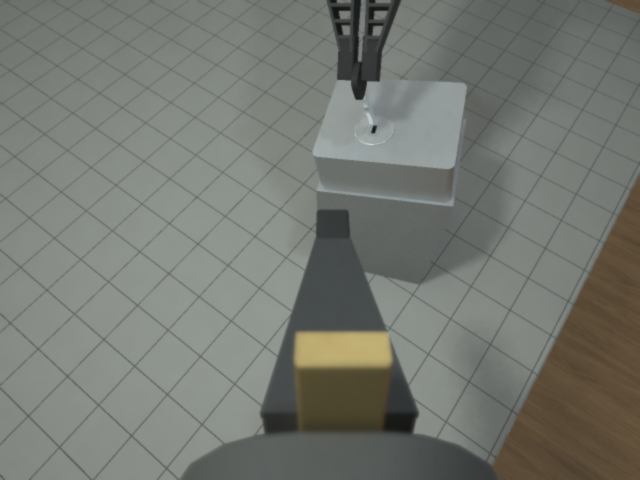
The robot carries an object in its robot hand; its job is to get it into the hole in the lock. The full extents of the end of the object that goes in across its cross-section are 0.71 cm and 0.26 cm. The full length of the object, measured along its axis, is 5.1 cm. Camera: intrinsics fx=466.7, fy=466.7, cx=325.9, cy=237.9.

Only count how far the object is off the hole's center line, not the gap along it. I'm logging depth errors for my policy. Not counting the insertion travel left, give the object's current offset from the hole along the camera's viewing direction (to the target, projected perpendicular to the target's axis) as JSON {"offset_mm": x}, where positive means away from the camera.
{"offset_mm": -1}

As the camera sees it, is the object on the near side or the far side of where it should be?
the near side

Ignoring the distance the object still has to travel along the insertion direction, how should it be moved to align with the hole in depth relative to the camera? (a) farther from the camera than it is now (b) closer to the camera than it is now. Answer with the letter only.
a

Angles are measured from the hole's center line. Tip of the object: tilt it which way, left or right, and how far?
7.0° to the left

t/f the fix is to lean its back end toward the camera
false

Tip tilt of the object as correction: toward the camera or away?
As correction, the tip should be tilted 7.4° toward the camera.

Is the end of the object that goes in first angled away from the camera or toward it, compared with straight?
away
